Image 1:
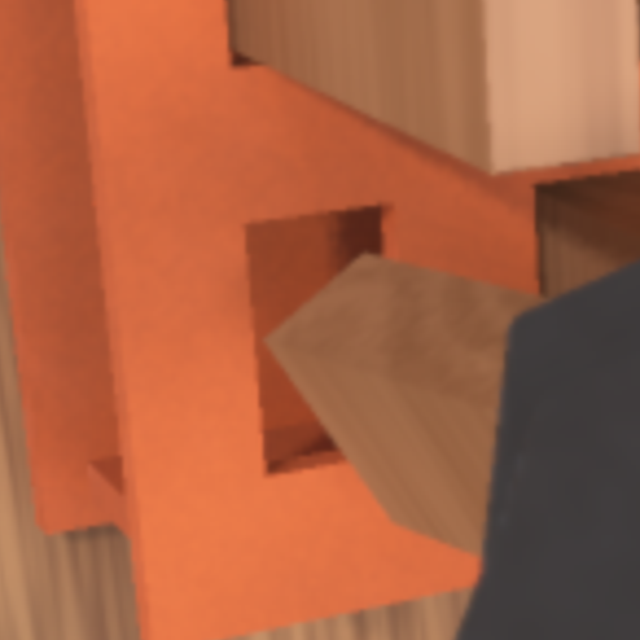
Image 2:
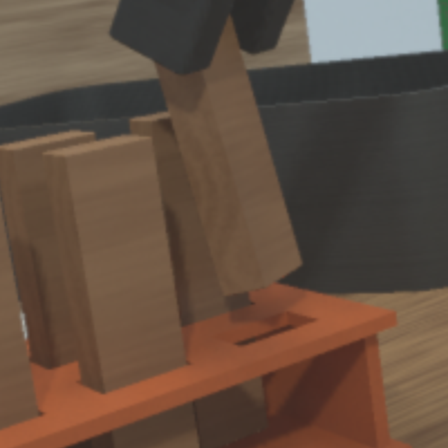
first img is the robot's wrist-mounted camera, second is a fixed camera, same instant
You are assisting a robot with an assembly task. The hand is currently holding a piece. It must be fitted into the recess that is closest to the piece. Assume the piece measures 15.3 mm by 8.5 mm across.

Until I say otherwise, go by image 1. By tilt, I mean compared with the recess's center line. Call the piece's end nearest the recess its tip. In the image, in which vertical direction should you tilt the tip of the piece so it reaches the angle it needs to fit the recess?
Up
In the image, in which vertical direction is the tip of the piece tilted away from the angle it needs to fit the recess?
Down
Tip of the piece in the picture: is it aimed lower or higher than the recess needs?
lower
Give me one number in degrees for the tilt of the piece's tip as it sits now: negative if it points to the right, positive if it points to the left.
+9°
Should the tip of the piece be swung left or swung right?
It should be swung right.
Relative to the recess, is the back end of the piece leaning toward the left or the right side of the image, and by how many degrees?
Toward the right side, 9 degrees
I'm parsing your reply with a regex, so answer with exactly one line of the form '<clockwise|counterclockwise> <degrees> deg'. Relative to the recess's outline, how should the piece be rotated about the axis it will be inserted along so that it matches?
clockwise 29 deg
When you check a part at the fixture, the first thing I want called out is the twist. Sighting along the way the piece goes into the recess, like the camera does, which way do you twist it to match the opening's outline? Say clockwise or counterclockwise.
clockwise
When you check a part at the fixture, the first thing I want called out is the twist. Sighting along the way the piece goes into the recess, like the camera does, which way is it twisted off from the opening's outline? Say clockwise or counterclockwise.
counterclockwise
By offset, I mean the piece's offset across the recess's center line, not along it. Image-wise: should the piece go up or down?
Up
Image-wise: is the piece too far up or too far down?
Too far down
